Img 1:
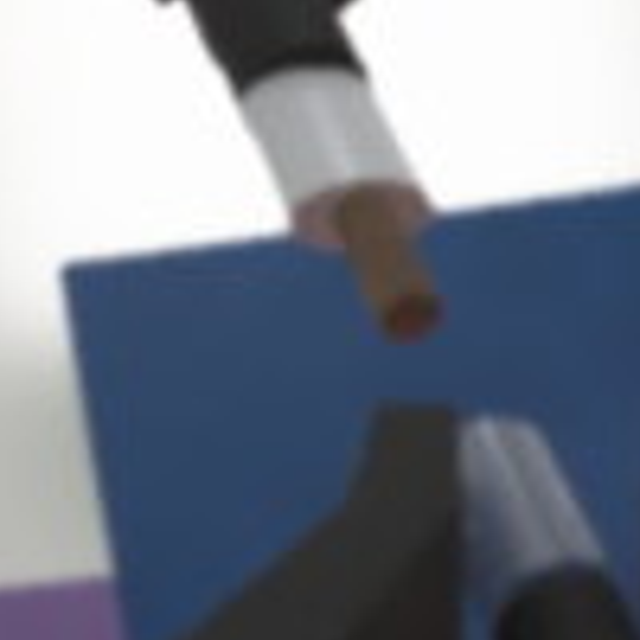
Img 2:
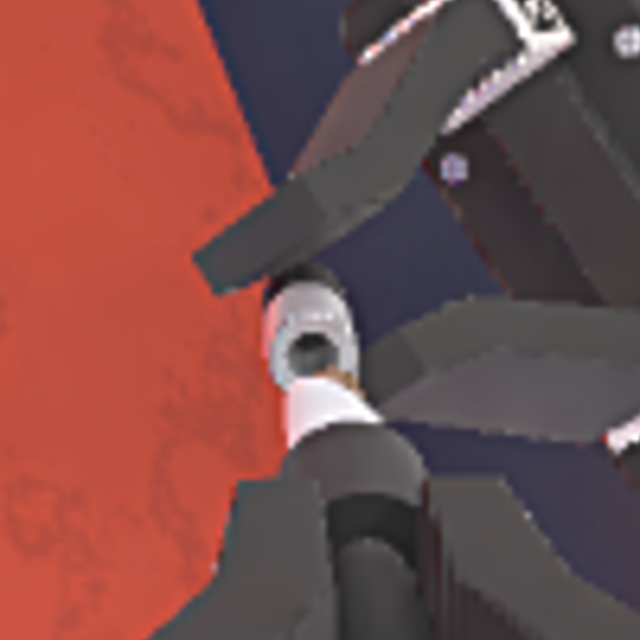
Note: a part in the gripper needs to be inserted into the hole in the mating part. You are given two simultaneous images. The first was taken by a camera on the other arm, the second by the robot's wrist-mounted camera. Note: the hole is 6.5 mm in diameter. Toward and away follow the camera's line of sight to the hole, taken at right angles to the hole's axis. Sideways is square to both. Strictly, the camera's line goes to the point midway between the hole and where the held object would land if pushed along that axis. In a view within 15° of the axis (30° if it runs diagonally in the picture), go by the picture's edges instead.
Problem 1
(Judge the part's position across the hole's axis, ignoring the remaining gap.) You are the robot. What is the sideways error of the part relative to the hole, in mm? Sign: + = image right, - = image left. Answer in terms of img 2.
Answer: +1.4 mm
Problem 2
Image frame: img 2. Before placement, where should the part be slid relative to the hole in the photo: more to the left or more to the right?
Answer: It should be slid more to the left.
